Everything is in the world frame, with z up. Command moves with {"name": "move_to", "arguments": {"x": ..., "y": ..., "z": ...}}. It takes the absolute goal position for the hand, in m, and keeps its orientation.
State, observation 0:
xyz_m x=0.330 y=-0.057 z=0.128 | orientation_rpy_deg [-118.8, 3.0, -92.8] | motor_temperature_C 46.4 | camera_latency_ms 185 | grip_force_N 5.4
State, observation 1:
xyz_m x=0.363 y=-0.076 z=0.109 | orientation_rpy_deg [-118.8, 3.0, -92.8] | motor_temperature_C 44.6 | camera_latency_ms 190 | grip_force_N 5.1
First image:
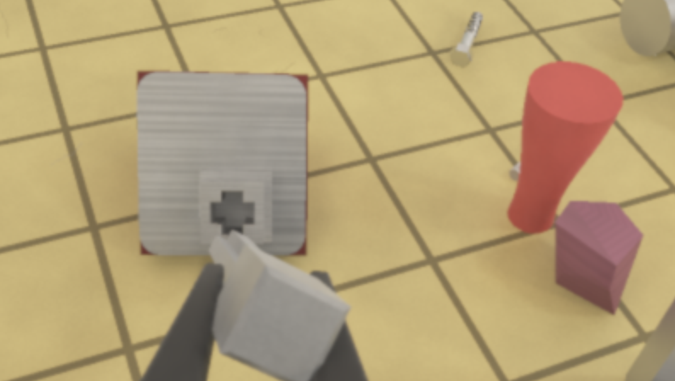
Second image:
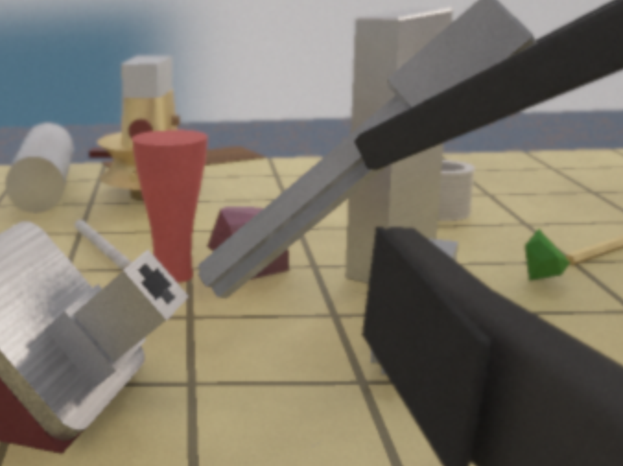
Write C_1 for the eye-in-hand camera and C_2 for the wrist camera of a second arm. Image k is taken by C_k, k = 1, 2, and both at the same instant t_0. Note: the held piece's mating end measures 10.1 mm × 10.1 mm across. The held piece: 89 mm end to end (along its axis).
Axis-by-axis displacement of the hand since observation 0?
x=0.033 y=-0.019 z=-0.019

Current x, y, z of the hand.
x=0.363 y=-0.076 z=0.109
